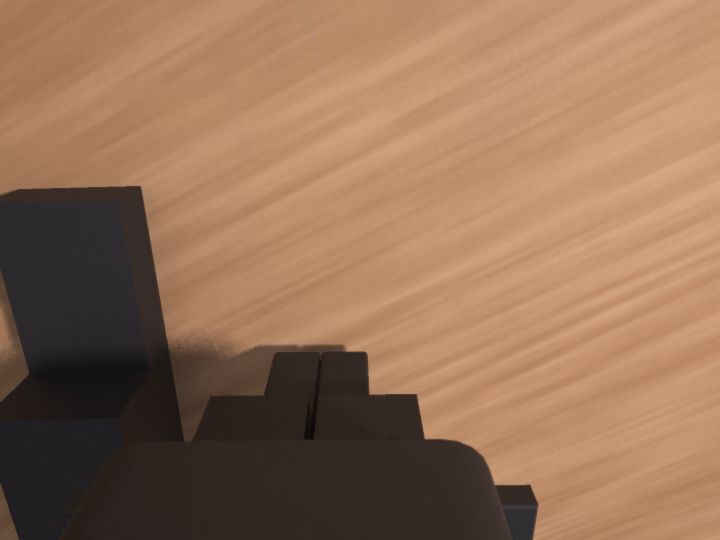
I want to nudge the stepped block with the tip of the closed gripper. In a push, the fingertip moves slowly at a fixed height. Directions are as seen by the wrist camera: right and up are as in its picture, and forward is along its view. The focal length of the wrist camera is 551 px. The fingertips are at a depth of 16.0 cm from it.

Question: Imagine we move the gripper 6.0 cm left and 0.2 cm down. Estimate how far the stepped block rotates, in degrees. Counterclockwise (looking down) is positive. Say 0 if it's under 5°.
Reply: 0

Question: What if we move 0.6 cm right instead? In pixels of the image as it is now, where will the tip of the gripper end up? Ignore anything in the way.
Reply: [341, 363]

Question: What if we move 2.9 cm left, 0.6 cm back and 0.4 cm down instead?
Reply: [215, 380]

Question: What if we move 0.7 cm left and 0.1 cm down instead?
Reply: [295, 367]
